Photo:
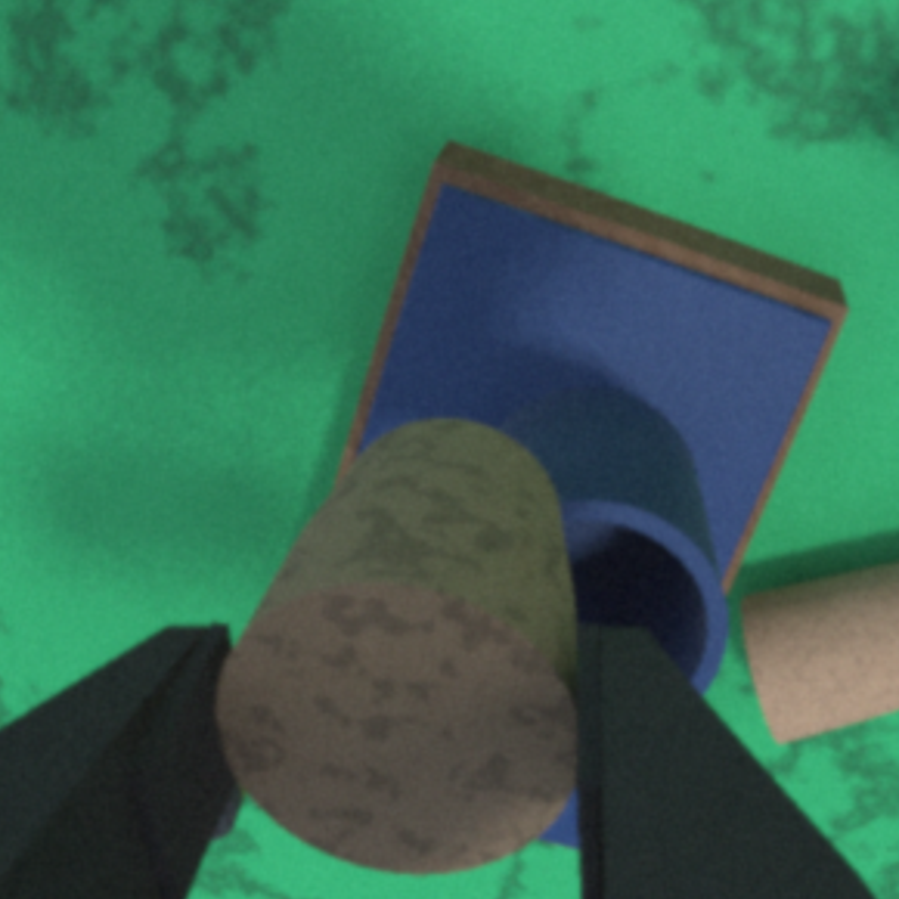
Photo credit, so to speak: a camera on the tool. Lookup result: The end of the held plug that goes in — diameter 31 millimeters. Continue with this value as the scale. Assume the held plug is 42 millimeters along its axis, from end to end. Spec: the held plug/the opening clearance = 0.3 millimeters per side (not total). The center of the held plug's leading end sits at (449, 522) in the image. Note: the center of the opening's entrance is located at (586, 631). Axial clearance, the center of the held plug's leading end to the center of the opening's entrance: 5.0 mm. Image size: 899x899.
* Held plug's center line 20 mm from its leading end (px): (427, 610)
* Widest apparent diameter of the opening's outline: 244 px
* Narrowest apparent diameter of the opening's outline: 211 px
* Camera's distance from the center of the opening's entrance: 15.0 cm
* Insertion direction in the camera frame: [-0.04, -0.33, 0.94]
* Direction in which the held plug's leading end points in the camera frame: [-0.04, -0.39, 0.92]
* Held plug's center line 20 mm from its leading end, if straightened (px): (427, 600)
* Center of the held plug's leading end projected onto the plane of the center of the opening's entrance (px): (453, 506)
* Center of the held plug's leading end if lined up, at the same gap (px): (586, 651)

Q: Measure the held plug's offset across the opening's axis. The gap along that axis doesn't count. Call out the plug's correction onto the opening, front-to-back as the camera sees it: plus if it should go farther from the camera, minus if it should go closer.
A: +15 mm

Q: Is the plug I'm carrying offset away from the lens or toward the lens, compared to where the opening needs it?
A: It's offset toward the lens.

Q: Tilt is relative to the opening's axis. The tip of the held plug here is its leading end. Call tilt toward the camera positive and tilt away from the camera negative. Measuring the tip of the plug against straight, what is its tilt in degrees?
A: +3.6°

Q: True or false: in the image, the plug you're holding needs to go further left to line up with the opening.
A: False
